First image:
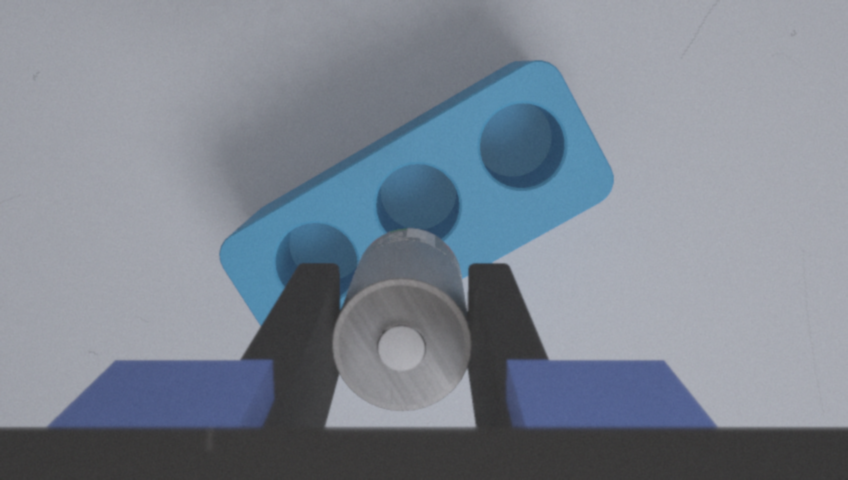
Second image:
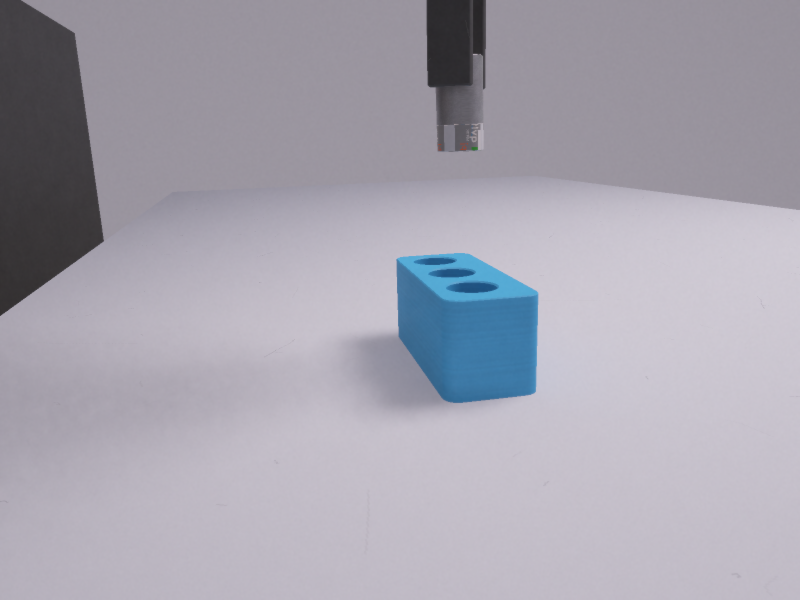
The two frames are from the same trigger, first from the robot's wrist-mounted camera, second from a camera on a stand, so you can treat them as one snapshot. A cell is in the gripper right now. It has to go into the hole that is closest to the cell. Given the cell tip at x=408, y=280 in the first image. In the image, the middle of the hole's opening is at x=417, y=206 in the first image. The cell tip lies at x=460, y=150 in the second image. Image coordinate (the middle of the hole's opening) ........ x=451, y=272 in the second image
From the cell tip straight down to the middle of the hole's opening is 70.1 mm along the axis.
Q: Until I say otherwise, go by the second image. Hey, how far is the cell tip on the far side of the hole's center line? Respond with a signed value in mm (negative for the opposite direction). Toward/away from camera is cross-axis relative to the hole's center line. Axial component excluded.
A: -3.0
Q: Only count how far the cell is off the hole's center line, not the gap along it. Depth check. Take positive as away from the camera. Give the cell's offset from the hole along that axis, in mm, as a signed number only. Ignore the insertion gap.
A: -3.0
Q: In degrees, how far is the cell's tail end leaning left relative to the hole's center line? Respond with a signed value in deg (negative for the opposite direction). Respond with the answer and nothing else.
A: +1
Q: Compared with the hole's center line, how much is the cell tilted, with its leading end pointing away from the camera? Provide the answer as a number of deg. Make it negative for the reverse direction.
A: 0
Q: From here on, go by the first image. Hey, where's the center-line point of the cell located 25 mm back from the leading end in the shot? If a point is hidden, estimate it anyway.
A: x=405, y=308
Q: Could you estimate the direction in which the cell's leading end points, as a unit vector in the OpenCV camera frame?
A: [0.01, -0.20, 0.98]
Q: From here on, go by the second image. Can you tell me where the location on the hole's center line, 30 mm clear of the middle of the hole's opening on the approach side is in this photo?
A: x=450, y=221
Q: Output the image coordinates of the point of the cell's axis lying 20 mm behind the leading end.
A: x=459, y=113
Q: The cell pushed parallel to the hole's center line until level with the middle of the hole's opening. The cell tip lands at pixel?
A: x=461, y=273
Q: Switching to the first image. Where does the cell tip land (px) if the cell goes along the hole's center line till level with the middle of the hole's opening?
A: x=413, y=225
